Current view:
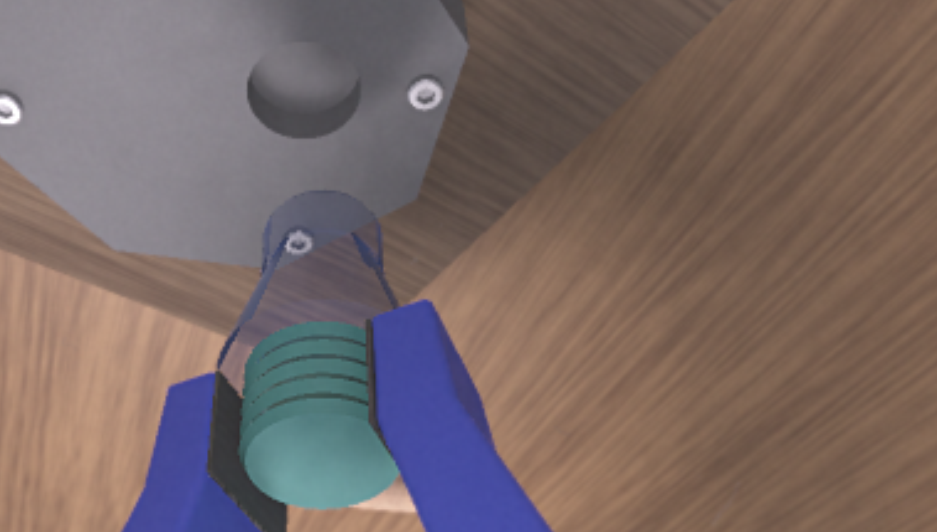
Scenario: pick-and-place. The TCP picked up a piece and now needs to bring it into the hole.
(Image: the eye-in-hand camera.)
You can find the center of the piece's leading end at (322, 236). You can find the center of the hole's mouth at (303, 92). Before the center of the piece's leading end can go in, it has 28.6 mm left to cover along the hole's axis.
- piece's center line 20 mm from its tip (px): (322, 319)
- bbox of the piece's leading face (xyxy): [266, 190, 378, 279]
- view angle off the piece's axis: 39°
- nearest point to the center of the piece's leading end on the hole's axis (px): (301, 206)
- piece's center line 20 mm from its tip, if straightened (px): (322, 329)
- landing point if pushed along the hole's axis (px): (322, 123)

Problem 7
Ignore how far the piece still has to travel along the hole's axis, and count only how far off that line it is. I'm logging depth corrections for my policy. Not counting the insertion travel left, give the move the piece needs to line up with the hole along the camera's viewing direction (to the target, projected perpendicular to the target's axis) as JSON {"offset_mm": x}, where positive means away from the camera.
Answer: {"offset_mm": -6.7}

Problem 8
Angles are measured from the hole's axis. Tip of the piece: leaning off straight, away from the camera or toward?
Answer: Away

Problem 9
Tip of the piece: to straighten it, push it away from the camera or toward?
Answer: Toward

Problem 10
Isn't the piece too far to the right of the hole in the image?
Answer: Yes

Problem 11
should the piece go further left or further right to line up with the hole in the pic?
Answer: further left
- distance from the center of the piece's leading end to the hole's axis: 7.5 mm
